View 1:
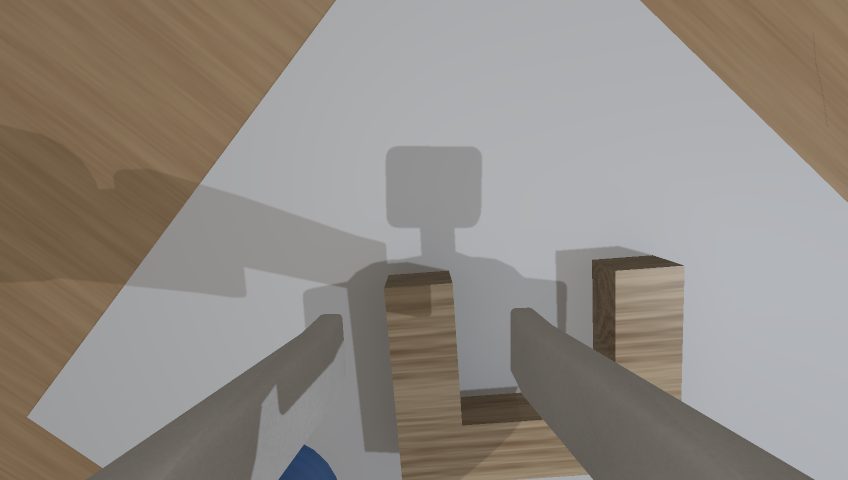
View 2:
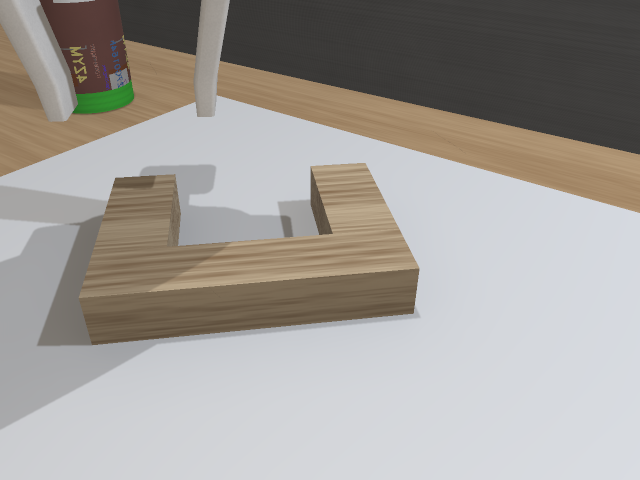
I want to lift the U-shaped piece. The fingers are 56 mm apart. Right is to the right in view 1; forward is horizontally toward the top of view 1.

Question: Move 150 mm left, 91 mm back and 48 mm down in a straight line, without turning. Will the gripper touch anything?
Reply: No
